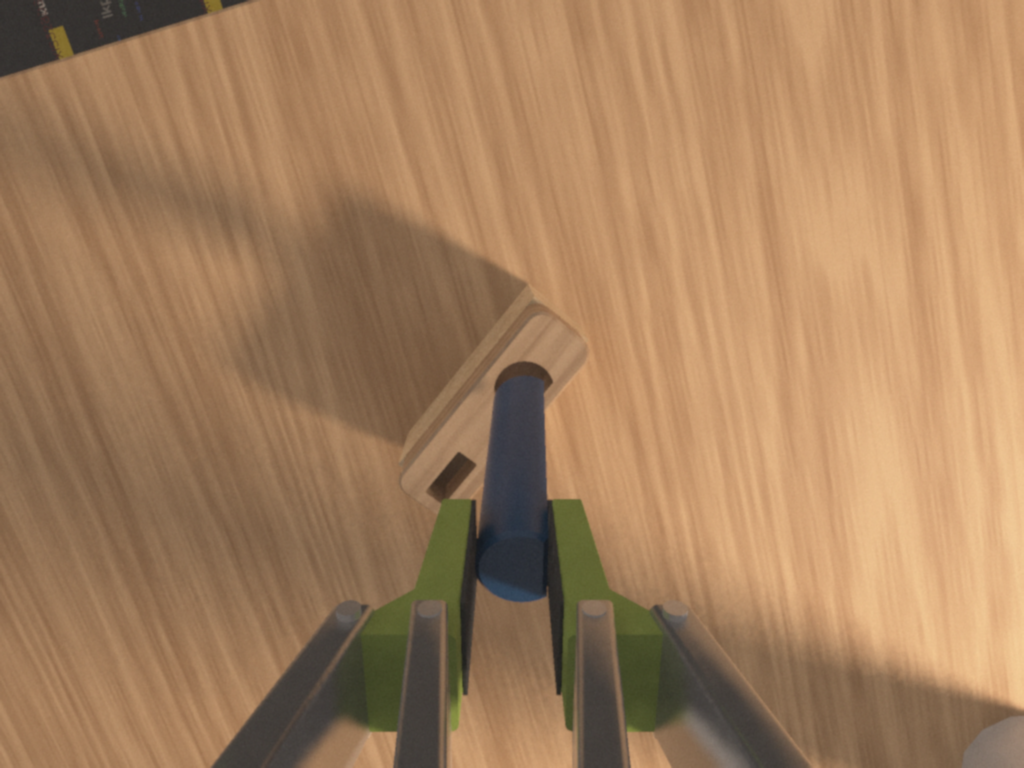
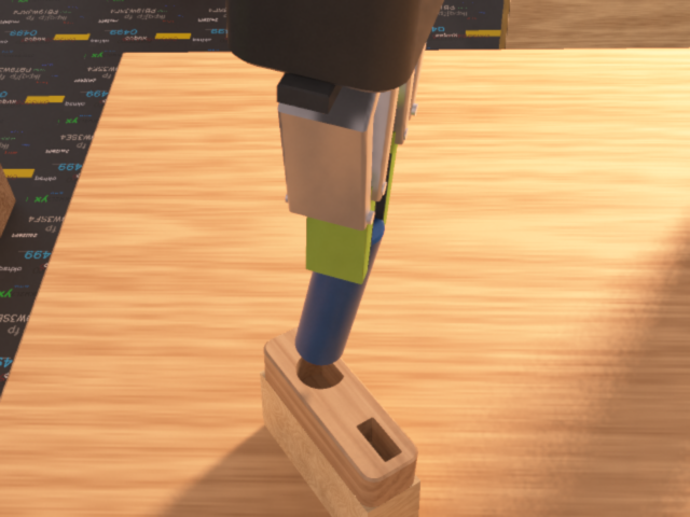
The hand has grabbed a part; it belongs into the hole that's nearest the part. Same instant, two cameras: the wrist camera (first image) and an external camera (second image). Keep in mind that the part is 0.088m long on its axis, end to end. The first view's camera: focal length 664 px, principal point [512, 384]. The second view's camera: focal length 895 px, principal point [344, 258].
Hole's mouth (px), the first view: [524, 390]
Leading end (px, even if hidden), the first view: [525, 402]
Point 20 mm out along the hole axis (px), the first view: [527, 405]
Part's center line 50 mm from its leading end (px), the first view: [523, 481]
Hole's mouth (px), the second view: [320, 369]
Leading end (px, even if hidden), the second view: [319, 345]
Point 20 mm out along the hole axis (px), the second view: [321, 341]
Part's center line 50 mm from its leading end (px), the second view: [338, 280]
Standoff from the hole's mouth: 18.3 mm
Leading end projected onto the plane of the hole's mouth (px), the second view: [319, 369]
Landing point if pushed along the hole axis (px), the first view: [522, 389]

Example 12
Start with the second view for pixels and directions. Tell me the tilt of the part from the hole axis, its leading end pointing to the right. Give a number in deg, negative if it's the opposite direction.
-9

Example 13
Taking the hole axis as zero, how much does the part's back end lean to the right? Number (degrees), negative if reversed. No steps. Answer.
+9

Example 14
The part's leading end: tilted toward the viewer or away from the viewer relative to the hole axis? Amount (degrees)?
Away, 7 degrees

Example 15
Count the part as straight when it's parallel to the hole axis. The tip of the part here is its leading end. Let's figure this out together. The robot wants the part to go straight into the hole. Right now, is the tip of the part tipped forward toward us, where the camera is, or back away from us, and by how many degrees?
Back away from us, 7 degrees.

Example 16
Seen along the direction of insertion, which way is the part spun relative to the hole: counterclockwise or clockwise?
It's spun counterclockwise.

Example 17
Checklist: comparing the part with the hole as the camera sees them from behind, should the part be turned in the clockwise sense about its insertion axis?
Yes

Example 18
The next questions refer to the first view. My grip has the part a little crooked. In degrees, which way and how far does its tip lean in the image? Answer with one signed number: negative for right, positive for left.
-6°

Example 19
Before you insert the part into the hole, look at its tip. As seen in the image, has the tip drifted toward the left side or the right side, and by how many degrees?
The right side, 6 degrees

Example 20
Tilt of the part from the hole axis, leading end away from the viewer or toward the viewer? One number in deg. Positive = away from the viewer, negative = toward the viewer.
-10

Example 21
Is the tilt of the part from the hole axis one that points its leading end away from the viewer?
No
